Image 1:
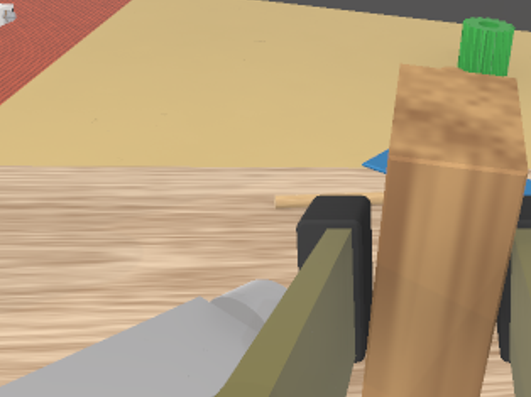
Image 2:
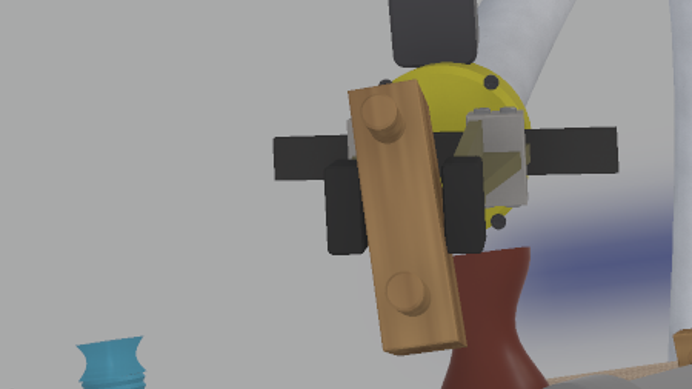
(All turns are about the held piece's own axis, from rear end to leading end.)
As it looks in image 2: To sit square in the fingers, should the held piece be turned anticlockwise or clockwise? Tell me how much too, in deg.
clockwise, 8°

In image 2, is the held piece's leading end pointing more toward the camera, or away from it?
toward

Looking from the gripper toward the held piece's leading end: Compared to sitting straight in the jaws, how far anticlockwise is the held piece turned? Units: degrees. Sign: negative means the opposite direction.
-8

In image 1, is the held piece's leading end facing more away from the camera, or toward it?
away
